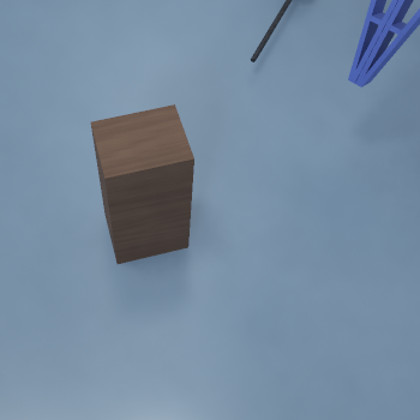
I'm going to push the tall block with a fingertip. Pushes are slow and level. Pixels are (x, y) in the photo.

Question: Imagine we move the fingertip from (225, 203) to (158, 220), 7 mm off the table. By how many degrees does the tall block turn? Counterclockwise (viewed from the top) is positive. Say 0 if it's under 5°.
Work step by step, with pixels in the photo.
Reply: In the photo, it goes mostly left.
The center of mass is at (143, 190). Projected to the push's height, it's at (145, 223).
The push's line passes through the center of mass.
Pushing left, through the center of mass, slides it with almost no turn.
Answer: 0
